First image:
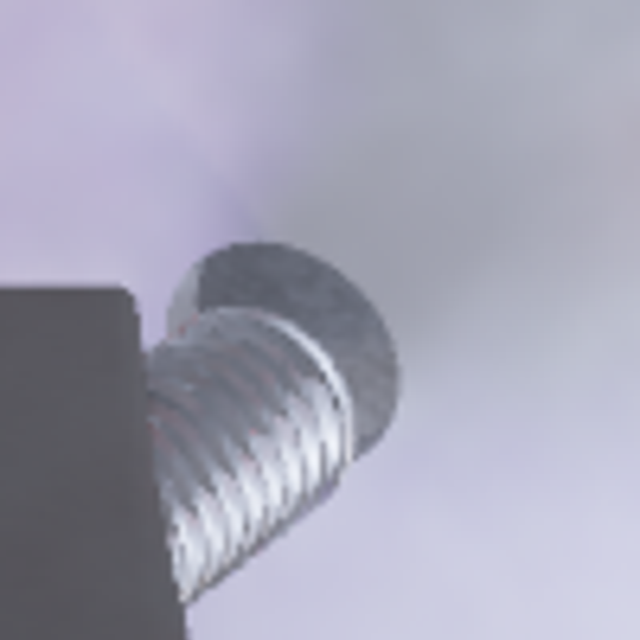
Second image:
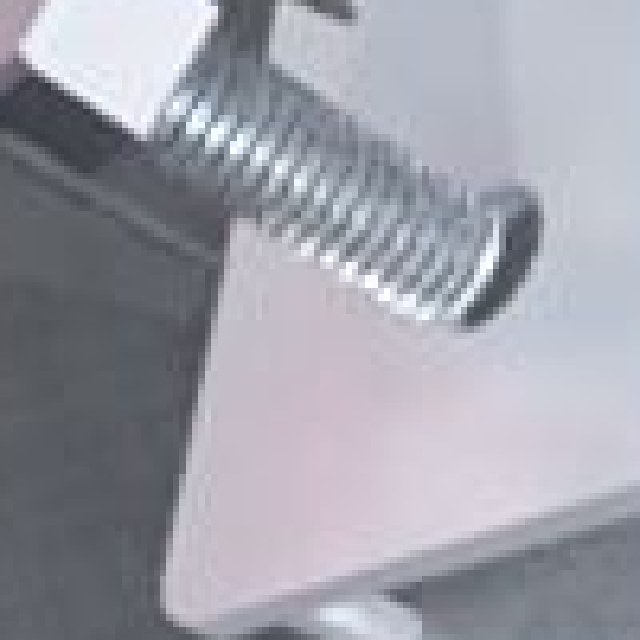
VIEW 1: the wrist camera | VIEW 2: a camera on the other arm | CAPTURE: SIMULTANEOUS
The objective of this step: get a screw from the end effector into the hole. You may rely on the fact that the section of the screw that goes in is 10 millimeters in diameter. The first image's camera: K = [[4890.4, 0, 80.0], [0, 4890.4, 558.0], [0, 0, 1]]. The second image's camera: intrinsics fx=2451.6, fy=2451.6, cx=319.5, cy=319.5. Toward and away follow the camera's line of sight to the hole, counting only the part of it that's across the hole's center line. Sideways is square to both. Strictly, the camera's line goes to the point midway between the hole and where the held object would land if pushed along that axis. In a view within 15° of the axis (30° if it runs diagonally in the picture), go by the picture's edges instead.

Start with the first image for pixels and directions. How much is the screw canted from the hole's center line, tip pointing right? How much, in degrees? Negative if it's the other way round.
7.3

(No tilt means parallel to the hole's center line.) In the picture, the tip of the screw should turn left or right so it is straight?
left
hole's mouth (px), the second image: (484, 257)

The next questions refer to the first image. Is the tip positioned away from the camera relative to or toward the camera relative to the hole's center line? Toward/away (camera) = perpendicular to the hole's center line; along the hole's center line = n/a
away

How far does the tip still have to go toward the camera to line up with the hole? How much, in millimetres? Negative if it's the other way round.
1.5
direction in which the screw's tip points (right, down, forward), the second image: [0.78, 0.48, 0.41]
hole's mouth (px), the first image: (281, 358)
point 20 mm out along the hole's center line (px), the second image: (257, 125)
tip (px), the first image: (264, 406)
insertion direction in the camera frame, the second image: [0.76, 0.41, 0.51]
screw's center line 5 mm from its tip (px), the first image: (203, 450)
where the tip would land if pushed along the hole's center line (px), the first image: (277, 392)
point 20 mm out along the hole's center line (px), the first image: (76, 578)
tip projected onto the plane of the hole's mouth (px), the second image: (471, 279)
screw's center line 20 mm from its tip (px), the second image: (221, 119)
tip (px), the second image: (456, 271)

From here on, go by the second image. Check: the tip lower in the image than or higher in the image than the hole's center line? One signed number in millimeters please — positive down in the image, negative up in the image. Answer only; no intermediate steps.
1.8

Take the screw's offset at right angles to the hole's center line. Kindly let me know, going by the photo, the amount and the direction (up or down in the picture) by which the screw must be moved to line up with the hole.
Up, 1.8 mm
